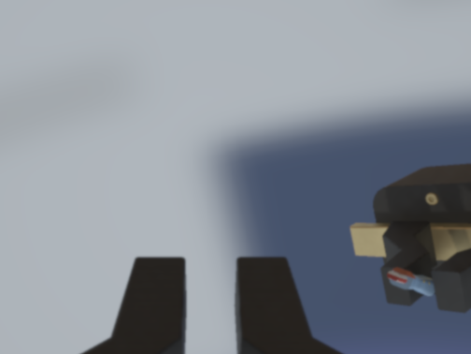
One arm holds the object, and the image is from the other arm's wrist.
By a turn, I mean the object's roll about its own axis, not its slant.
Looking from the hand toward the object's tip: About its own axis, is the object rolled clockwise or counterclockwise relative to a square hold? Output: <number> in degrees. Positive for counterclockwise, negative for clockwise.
15
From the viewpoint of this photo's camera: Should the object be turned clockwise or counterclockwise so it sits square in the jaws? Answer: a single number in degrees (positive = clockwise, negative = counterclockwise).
-15
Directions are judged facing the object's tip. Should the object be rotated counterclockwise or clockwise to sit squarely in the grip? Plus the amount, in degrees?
15° counterclockwise
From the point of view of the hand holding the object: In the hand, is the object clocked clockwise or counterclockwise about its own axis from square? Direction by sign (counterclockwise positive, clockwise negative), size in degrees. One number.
15
